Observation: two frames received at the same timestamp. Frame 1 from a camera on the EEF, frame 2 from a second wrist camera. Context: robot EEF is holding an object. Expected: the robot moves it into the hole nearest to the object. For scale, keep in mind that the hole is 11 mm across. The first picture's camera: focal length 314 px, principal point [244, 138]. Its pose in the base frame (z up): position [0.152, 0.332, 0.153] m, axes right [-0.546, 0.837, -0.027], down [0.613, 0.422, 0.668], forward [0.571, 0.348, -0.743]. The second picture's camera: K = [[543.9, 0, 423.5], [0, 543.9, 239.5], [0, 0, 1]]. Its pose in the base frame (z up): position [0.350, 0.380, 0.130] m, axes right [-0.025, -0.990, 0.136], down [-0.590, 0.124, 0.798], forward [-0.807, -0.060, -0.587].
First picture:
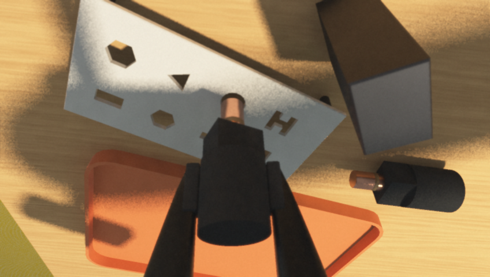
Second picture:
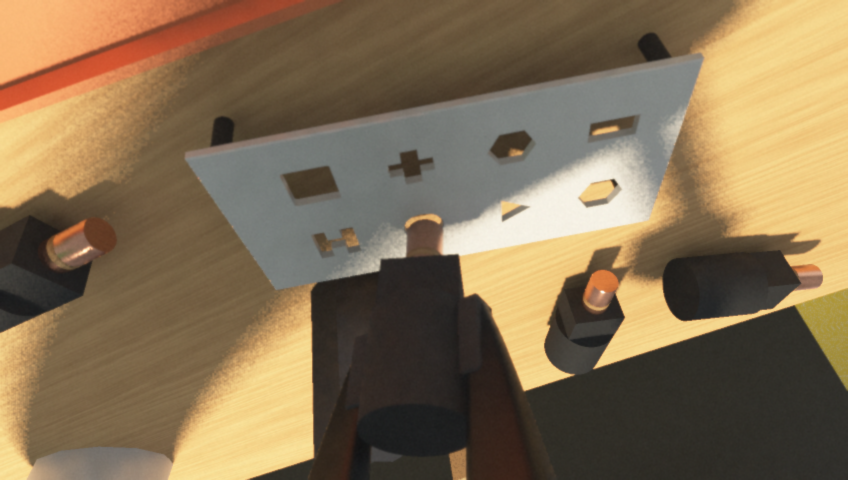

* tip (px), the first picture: [232, 105]
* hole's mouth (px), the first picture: [233, 103]
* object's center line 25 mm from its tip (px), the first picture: [233, 151]
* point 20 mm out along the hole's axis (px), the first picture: [230, 131]
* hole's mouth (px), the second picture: [423, 226]
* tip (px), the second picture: [425, 231]
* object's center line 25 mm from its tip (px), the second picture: [422, 301]
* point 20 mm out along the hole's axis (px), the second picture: [434, 285]
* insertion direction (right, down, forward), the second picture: [-0.14, -0.80, 0.59]
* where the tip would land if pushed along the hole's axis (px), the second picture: [424, 226]
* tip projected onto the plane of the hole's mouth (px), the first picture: [232, 103]
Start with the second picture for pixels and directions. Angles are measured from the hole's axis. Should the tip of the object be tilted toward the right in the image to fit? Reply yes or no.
no
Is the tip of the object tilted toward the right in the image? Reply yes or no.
yes
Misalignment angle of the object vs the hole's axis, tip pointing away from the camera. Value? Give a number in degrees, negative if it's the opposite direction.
8
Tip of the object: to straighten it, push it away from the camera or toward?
Toward
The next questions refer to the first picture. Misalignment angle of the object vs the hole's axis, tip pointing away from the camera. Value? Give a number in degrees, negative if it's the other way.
-11
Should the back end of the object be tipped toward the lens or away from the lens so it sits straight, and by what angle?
Toward the lens, 11°
